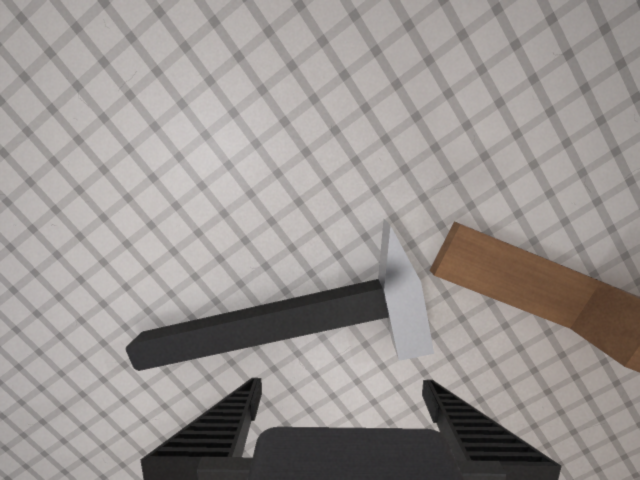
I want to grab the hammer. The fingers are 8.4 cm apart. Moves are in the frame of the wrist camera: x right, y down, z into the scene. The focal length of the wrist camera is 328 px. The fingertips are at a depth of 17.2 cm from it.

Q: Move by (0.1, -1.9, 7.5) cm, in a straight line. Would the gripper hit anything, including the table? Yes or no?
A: Yes
